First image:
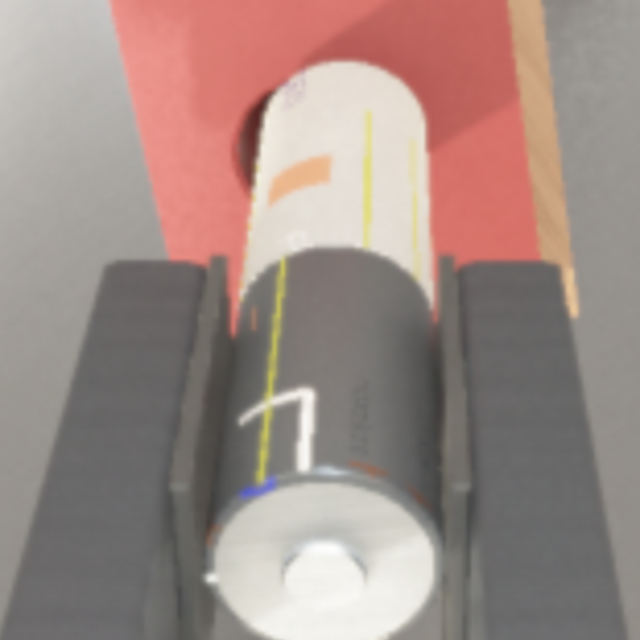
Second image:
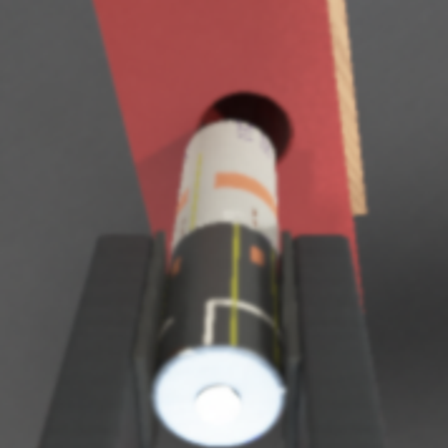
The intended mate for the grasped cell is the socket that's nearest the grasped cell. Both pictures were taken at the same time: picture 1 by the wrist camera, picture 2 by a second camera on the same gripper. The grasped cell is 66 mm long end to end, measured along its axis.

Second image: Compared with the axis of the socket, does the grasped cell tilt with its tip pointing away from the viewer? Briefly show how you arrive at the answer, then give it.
If it were straight, the grasped cell would be seen about 32° from end-on
It's seen about 30° from end-on
Its rear end leans 32 - 30 = 2° toward the viewer, so its tip points away from the viewer
So: yes

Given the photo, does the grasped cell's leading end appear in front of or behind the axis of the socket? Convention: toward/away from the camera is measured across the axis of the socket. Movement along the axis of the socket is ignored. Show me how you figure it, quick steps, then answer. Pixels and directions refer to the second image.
The second image: tip at (229, 160), socket at (244, 134)
The first image: tip at (344, 131), socket at (319, 154)
Let g be the gap along the axis, d the offset away from the second image's camera, and s the offset to the right in the second image
s ≈ -2.9 mm
In the second image it looks 5.3 mm out along the axis: 0.51 g + 0.86 d + 0.01 s = 5.3
In the first image it looks -2.8 mm out along the axis: 0.47 g - 0.88 d + 0.06 s = -2.8
Solving: g = 2.9 mm, d = 4.5 mm
So: behind
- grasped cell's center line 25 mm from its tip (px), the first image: (338, 259)
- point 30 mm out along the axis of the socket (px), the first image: (306, 299)
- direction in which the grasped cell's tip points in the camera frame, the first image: [0.00, -0.43, 0.90]
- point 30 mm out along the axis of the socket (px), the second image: (243, 222)
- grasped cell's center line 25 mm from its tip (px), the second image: (226, 229)
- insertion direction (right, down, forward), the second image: [0.00, -0.47, 0.88]
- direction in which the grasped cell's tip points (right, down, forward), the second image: [0.00, -0.43, 0.90]
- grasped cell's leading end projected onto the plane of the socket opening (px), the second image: (230, 152)
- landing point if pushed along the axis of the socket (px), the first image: (345, 120)
